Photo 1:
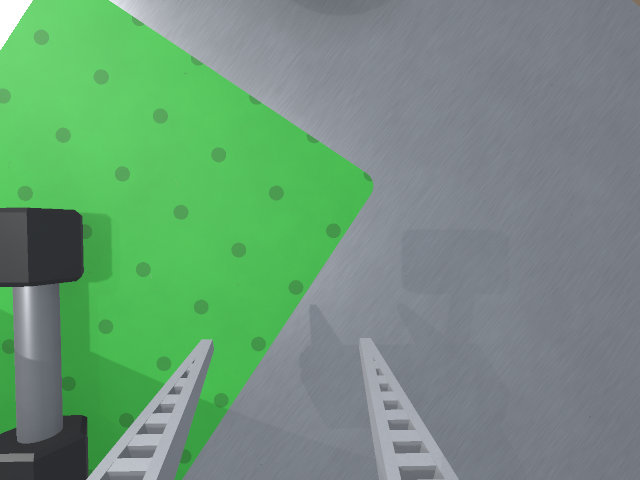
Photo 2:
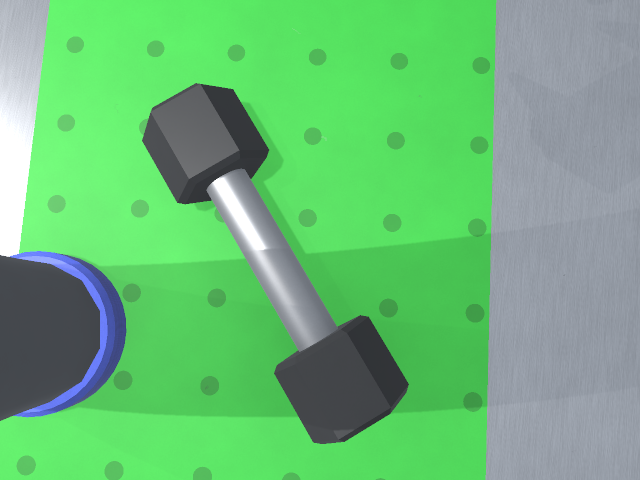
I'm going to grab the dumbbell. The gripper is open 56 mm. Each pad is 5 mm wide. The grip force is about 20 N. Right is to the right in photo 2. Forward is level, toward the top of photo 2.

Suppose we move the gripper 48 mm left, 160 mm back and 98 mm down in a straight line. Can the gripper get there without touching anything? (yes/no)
no
